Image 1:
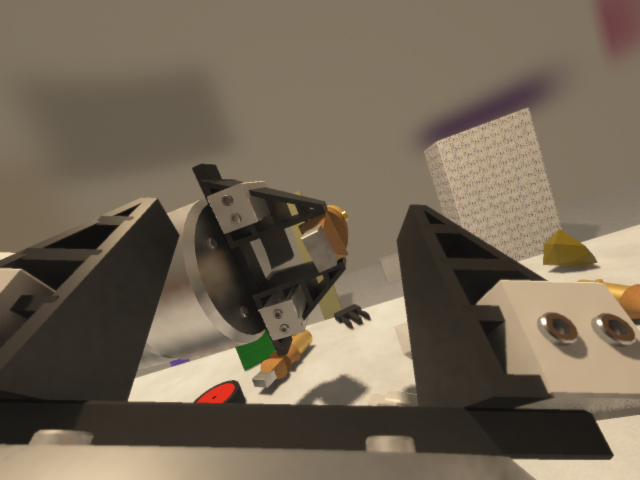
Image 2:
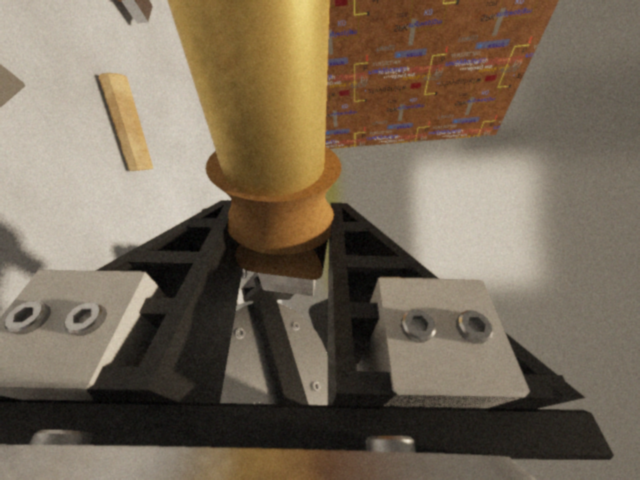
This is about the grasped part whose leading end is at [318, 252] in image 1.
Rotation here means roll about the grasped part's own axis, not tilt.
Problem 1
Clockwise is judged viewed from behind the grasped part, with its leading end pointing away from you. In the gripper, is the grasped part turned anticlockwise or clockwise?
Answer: Clockwise

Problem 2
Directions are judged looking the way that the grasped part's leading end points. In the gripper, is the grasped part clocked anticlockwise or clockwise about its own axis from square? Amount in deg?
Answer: Clockwise, 7 deg

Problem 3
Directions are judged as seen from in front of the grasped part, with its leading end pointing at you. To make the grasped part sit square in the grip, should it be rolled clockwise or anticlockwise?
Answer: Clockwise
